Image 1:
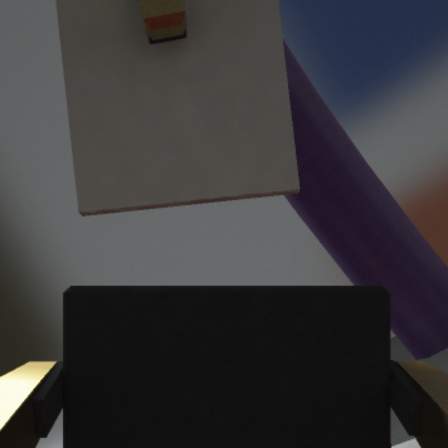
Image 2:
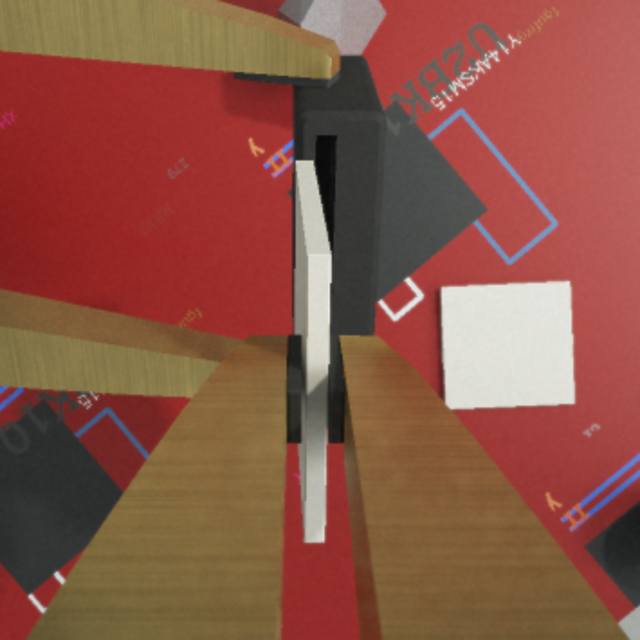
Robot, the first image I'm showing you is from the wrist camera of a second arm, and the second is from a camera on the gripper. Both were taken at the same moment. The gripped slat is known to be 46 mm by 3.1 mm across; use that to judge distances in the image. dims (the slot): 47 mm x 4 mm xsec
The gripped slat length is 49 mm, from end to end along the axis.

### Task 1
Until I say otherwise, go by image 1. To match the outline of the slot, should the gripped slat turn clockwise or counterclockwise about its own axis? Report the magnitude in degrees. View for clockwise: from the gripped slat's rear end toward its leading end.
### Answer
0 degrees
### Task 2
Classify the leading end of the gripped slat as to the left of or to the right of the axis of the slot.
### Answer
Left
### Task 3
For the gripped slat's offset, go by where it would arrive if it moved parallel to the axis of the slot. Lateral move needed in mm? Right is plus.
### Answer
1.2 mm
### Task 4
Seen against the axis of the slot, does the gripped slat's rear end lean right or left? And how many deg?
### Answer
6 degrees left
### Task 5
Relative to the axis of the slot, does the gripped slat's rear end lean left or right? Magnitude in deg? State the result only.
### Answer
6 degrees left
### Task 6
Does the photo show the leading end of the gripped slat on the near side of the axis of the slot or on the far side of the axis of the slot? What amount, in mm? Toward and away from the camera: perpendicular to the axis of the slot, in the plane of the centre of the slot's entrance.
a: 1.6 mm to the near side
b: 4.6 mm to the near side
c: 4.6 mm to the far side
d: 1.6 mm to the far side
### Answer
b
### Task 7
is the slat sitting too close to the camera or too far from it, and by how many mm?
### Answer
too close to the camera, 4.6 mm
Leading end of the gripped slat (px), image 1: [190, 203]
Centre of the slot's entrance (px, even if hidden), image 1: [195, 287]
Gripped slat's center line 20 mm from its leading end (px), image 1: [179, 109]
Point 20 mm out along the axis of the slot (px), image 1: [195, 195]
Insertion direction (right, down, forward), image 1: [0.00, 1.00, -0.01]
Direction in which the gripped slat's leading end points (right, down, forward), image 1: [0.11, 0.99, -0.02]
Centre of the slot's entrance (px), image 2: [323, 245]
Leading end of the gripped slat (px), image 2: [303, 280]
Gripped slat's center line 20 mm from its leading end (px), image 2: [307, 325]
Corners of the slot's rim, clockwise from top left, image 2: [316, 135], [336, 135], [330, 342], [312, 342]
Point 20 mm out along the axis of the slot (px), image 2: [328, 292]
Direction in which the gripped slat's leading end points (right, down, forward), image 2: [-0.05, -0.43, 0.90]
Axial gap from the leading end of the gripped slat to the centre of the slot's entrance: 17.2 mm
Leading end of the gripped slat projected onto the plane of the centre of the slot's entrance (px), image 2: [301, 241]
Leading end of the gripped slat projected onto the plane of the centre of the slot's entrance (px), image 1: [190, 285]
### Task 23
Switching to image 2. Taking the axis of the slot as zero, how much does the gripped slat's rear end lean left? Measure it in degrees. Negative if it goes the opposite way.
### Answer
-1
